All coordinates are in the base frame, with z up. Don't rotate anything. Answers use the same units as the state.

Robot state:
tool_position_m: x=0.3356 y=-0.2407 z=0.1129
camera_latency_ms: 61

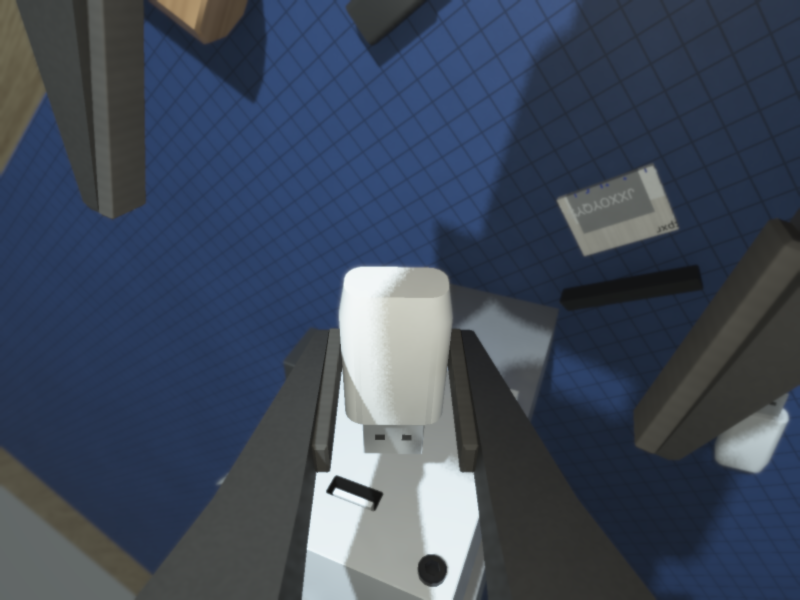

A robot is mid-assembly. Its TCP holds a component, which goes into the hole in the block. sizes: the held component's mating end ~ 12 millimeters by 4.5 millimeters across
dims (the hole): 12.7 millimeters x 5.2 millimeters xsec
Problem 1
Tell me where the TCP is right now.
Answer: x=0.3356 y=-0.2407 z=0.1129
